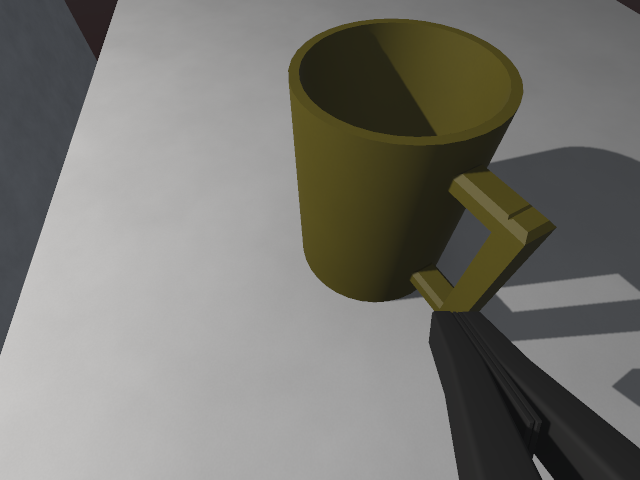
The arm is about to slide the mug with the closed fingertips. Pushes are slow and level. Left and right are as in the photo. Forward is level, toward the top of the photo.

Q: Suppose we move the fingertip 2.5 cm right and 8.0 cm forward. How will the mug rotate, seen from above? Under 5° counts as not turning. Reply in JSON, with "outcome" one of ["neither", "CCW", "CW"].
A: {"outcome": "CCW"}

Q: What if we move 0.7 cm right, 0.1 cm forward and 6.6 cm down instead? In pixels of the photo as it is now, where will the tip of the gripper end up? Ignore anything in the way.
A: [420, 383]

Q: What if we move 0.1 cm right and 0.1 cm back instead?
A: [459, 330]
